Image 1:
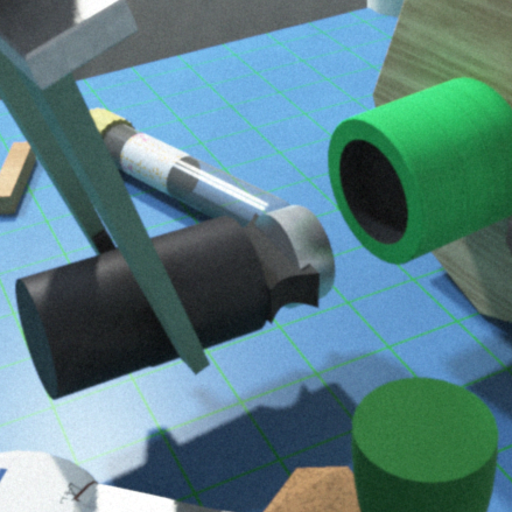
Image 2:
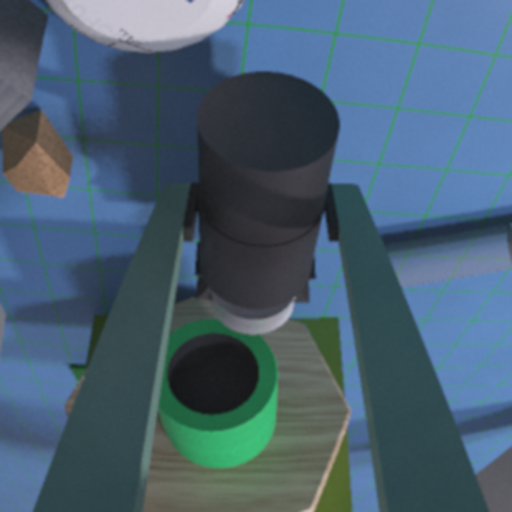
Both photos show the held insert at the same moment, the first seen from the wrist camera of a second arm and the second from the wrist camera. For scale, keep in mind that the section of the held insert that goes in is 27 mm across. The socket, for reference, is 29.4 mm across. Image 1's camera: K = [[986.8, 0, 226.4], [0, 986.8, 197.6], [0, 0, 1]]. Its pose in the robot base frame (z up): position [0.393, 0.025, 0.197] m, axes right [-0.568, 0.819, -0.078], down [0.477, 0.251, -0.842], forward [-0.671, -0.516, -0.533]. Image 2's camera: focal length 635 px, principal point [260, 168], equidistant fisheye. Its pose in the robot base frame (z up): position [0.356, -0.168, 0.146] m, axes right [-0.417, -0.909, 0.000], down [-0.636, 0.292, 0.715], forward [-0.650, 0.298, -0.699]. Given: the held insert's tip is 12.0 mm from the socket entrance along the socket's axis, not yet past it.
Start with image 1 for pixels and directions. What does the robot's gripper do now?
Swing the held insert's back end 5° toward the bottom of the picture, pivoting on its tip. Shift the held insert 0.8 cm toward the top of the picture and 2.3 cm toward the viewer. Then push it straight in.
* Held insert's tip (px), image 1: [310, 250]
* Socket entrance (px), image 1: [372, 192]
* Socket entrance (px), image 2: [212, 372]
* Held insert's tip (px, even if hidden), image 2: [252, 298]
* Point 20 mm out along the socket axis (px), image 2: [208, 342]
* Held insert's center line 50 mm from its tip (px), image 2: [261, 201]
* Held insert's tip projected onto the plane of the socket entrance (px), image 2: [252, 317]
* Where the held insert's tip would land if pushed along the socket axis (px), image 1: [345, 235]
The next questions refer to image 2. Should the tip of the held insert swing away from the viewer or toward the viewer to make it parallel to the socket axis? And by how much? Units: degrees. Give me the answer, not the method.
Toward, 3°
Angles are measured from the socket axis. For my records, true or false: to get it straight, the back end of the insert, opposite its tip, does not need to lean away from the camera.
False
